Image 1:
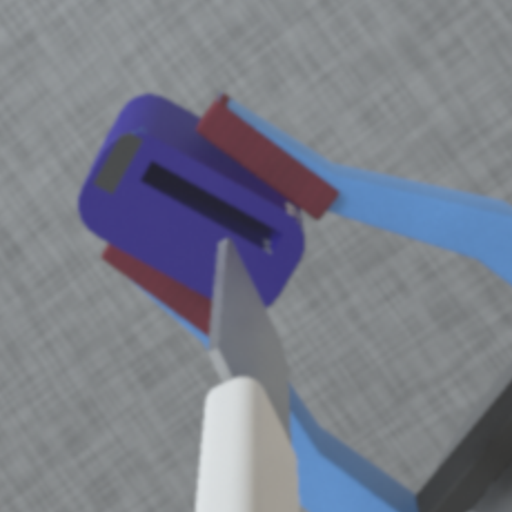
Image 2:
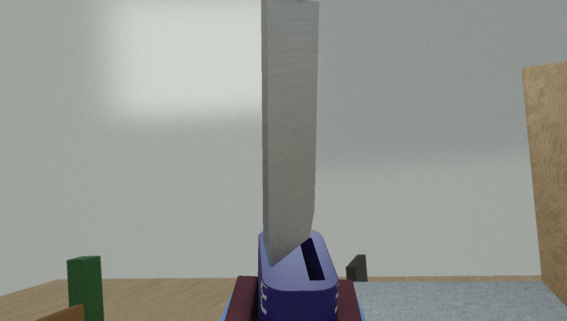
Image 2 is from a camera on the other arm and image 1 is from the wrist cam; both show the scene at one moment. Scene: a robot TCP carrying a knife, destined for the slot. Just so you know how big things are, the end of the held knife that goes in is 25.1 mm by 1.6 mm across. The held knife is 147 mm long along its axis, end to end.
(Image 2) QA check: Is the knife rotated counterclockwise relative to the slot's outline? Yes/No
No
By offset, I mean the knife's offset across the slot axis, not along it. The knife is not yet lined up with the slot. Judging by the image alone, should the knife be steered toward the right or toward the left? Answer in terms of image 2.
Toward the right
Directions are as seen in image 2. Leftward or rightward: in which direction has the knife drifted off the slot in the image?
Leftward
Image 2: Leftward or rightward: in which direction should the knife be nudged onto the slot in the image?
Rightward
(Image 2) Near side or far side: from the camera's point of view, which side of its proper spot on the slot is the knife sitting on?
Near side
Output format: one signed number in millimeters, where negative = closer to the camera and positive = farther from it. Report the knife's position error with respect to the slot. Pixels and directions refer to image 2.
-14.2
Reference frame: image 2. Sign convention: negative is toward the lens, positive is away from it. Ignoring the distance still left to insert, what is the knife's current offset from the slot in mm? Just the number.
-14.2
